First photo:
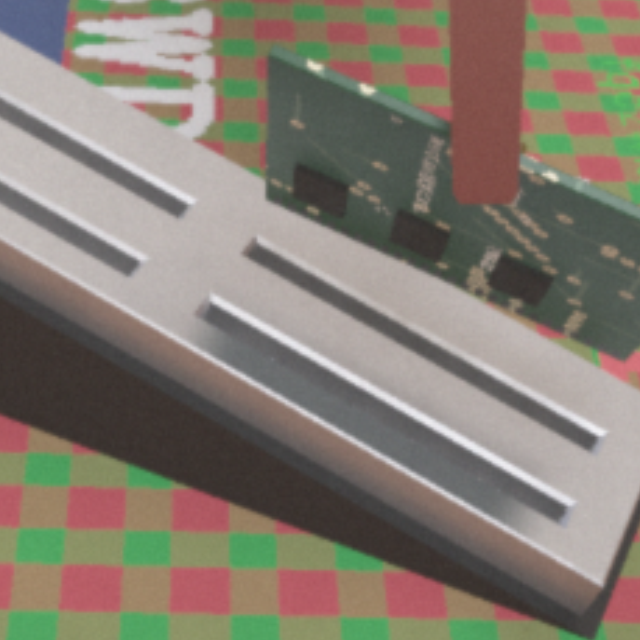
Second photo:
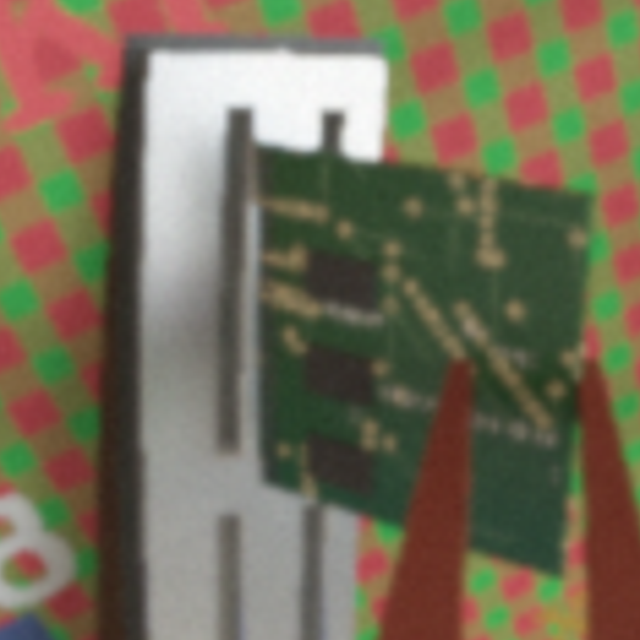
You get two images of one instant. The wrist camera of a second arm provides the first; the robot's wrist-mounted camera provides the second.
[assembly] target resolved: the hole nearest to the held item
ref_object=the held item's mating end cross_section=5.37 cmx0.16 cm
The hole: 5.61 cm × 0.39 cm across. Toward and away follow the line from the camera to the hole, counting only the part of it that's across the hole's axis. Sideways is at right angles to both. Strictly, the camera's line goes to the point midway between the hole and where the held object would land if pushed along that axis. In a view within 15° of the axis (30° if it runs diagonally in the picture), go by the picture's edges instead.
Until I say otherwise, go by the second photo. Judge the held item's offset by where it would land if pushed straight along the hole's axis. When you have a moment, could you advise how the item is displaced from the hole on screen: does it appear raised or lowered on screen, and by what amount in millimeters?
Lowered, 2 mm

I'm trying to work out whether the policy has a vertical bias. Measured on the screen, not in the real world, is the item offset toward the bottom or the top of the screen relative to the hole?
Bottom

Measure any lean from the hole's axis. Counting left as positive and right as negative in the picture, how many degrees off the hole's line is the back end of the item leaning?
-33.1°

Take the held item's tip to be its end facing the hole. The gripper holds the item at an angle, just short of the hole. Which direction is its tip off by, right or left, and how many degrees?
Left, 33.1 degrees

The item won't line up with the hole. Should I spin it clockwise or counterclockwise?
Spin it 4.7° clockwise.

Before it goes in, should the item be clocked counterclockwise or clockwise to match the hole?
clockwise
